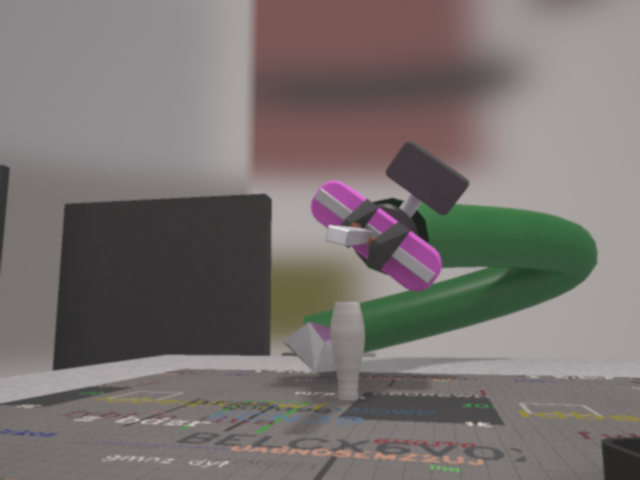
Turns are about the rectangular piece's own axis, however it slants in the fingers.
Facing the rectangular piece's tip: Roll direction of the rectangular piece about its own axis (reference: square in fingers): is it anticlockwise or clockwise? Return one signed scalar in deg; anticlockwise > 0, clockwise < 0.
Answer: 23
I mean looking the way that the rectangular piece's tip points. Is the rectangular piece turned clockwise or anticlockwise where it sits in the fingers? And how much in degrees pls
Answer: clockwise, 23°
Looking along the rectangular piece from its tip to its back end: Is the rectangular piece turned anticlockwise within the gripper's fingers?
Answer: yes
